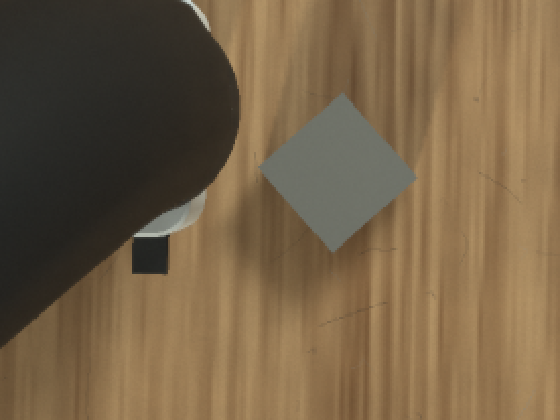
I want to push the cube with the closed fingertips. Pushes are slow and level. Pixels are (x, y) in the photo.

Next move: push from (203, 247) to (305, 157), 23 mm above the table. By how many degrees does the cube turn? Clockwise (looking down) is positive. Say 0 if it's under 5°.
32
